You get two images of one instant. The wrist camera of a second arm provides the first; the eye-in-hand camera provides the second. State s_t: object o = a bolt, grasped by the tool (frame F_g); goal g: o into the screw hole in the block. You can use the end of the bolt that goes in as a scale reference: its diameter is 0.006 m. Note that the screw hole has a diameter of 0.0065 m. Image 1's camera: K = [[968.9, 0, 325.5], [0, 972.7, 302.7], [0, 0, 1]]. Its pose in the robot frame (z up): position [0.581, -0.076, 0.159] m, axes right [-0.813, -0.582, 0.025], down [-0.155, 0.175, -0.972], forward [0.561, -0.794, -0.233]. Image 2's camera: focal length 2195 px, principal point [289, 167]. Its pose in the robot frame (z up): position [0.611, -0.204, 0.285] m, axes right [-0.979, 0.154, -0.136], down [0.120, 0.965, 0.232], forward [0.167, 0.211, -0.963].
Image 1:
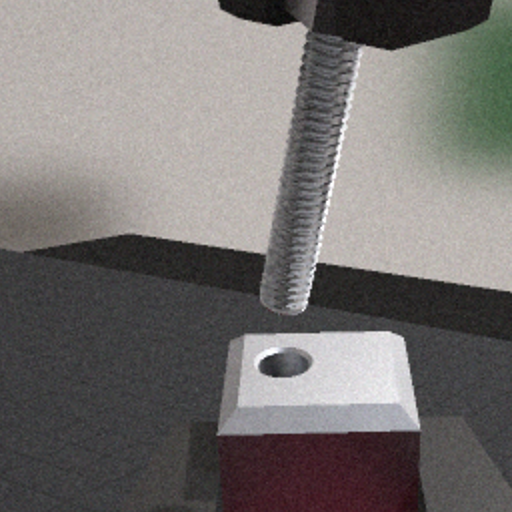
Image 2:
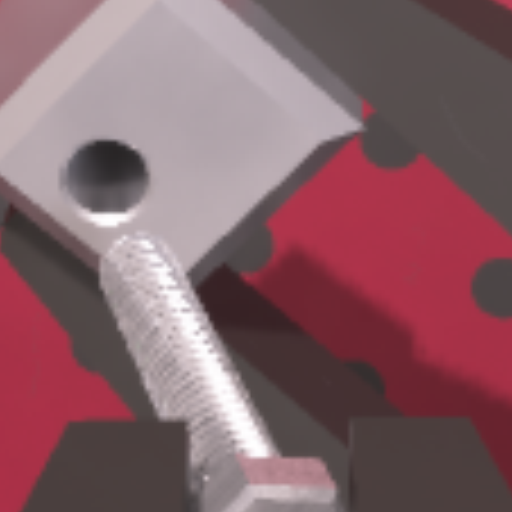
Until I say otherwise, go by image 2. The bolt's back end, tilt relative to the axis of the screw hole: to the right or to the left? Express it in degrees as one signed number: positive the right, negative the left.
15
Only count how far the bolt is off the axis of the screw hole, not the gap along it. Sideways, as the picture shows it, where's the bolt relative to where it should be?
Too far right
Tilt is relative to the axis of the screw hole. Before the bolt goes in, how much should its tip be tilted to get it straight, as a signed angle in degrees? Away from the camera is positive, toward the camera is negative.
-3°
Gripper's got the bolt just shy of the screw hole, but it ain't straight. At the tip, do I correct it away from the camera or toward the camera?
Toward
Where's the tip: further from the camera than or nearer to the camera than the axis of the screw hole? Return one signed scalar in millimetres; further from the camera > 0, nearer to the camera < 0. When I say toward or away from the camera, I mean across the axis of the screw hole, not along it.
1.7
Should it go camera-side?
Yes.
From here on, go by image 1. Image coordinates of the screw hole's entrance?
[283, 361]
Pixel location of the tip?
[282, 301]
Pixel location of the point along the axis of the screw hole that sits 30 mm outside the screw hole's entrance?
[274, 133]
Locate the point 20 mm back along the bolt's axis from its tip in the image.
[312, 154]
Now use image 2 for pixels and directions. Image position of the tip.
[136, 268]
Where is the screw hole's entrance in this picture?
[107, 180]
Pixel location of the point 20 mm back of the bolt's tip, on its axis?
[200, 400]
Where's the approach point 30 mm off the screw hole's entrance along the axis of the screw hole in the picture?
[78, 380]
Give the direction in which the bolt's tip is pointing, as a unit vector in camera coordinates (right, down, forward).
[-0.27, -0.39, 0.88]
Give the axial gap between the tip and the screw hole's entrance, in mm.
10.5
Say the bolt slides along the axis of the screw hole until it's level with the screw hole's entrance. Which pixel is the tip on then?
[143, 204]
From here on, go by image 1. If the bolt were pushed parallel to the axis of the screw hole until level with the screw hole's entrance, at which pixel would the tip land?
[286, 376]
